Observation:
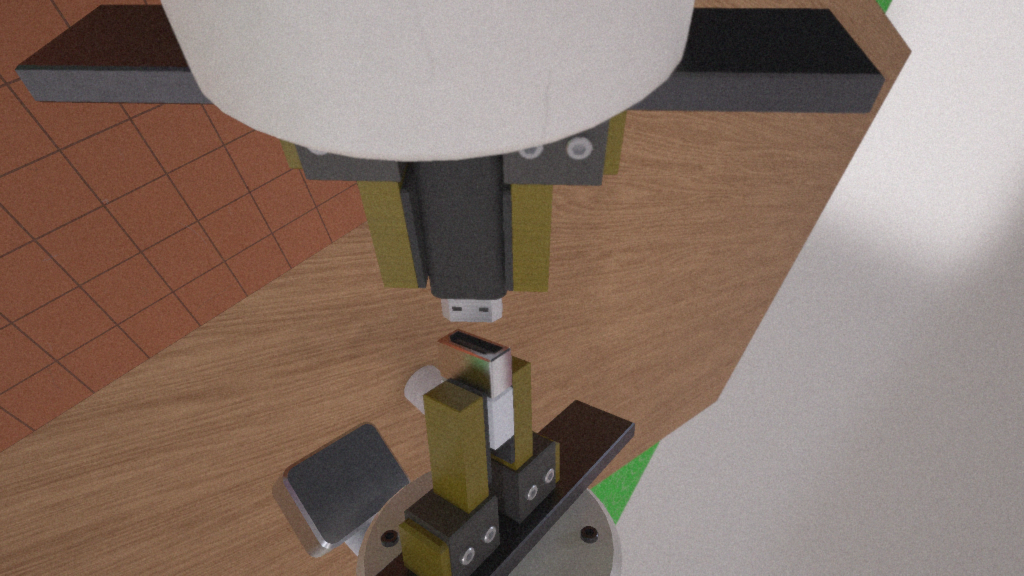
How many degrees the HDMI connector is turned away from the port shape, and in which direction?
35.0° counterclockwise

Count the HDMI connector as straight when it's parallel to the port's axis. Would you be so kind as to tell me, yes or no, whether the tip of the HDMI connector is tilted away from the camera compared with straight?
Yes

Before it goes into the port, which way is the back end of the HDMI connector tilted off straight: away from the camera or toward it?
The back end is tilted 16.7° toward the camera.

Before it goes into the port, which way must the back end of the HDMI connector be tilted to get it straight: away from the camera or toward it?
The back end must be tilted 16.7° away from the camera.

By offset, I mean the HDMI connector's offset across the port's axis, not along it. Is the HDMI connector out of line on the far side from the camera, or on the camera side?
On the far side from the camera, 4.2 mm.
